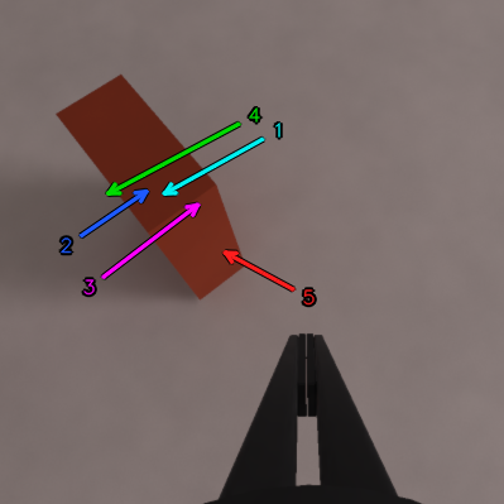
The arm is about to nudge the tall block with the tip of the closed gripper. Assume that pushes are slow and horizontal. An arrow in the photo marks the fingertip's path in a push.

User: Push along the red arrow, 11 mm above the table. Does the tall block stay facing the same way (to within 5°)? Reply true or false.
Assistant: true
